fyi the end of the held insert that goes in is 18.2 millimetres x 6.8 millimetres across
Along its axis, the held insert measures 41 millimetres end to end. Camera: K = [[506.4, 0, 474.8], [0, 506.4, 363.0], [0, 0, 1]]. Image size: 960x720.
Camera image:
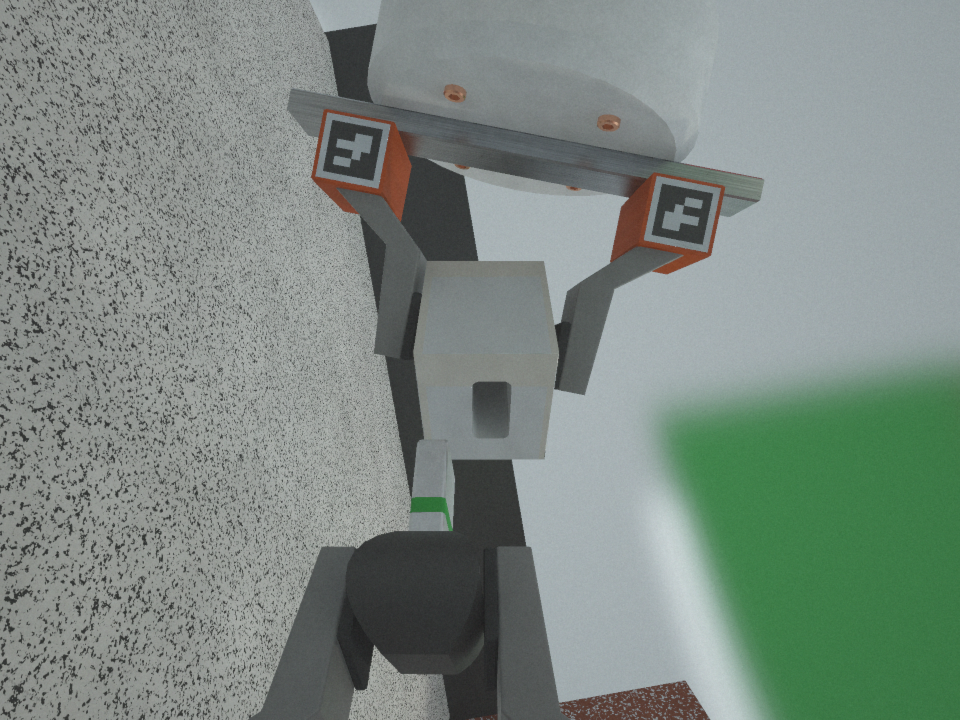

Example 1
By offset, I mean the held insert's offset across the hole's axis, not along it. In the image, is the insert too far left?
Yes
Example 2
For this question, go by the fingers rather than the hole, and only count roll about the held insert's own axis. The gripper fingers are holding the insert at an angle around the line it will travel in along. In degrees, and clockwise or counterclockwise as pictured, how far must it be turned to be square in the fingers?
2.1 degrees, clockwise
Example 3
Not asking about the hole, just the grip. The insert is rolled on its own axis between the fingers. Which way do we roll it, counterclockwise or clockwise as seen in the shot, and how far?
Clockwise, 2.1°
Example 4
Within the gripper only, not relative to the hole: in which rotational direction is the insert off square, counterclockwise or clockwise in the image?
Counterclockwise
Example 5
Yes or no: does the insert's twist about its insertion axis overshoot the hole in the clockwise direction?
No
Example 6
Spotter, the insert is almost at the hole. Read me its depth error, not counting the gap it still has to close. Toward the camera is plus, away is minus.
-4.2 mm
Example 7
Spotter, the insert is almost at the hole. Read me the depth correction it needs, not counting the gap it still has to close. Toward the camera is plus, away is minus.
+4.2 mm
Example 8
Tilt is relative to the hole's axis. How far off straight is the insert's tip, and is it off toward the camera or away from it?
7.5°, toward the camera
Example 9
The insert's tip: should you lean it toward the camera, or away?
away
